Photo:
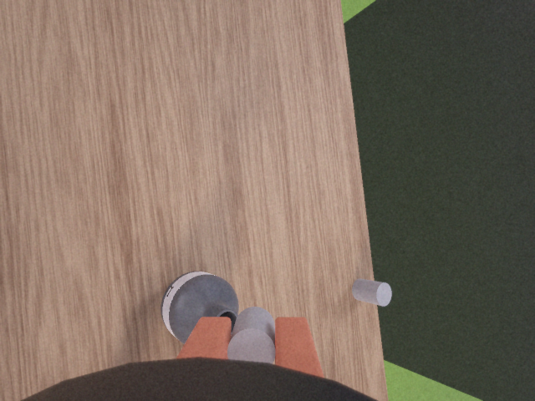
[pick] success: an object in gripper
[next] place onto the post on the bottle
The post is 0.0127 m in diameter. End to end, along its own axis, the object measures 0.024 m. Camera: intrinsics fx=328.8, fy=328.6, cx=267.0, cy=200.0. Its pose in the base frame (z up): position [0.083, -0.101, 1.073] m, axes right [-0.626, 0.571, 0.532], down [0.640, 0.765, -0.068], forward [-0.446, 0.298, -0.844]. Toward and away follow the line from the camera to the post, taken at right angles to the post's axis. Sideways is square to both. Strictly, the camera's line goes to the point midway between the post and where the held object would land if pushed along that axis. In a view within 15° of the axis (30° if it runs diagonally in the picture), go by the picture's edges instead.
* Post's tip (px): (226, 323)
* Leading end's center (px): (254, 326)
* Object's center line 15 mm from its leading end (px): (252, 341)
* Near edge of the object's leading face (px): (239, 313)
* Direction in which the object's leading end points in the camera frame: [0.01, 0.00, 1.00]
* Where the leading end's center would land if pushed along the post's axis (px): (234, 316)
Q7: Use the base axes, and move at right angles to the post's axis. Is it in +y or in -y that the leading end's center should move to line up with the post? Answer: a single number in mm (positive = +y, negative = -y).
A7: -0.8
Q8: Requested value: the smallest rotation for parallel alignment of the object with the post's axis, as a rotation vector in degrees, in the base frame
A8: [-18, -28, 0]
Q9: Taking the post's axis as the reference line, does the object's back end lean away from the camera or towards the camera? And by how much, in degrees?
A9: 26.3 degrees towards
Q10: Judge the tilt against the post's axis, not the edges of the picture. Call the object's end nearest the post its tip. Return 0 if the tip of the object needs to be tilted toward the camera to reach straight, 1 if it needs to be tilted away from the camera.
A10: 0
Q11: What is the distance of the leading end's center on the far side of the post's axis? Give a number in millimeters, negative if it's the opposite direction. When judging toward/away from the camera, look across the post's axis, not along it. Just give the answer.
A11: 2.0
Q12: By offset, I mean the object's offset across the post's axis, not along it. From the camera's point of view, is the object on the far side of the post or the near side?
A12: The far side
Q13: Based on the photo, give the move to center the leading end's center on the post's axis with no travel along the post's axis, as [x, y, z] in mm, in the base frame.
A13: [4.8, -0.8, 0.0]
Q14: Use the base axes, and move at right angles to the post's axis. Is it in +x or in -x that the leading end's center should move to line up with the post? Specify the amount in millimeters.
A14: 4.8 mm +x
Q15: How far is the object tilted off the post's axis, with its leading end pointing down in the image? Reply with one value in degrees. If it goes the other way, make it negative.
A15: -20.8
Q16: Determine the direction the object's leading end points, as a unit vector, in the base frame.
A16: [-0.45, 0.30, -0.84]
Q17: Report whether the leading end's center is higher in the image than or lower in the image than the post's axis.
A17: Higher
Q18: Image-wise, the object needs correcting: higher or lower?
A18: Lower
